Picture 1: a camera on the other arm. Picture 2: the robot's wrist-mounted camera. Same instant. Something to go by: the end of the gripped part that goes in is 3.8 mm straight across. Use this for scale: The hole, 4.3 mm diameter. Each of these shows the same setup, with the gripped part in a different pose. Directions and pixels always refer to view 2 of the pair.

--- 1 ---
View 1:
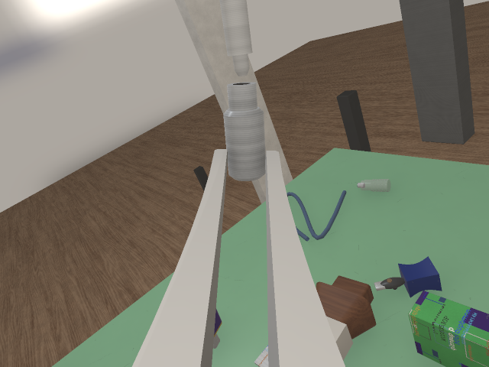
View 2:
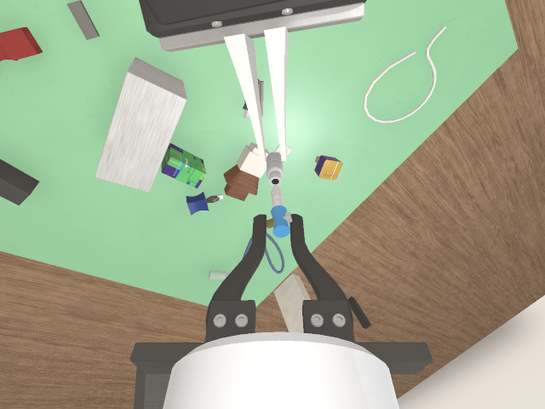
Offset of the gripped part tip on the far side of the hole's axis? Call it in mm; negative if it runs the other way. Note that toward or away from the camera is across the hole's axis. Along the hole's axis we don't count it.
2
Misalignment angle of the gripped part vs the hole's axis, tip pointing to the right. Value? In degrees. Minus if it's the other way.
-3.6
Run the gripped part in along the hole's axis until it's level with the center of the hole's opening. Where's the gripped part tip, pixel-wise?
(275, 184)

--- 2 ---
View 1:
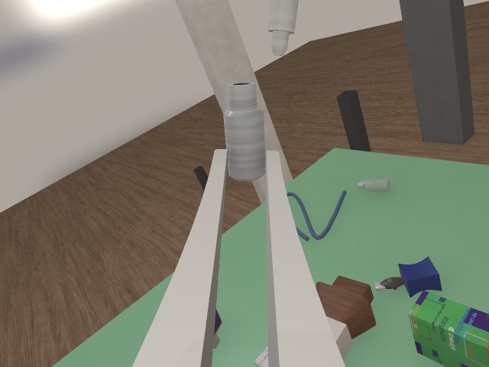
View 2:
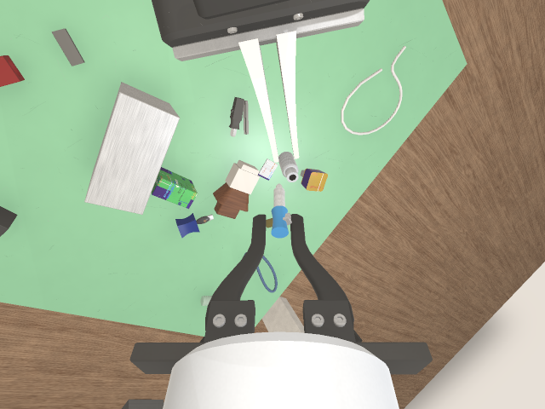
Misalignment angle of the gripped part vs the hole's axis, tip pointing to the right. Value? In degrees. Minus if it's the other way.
9.8
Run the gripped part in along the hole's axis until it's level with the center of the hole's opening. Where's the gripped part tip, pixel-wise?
(277, 179)
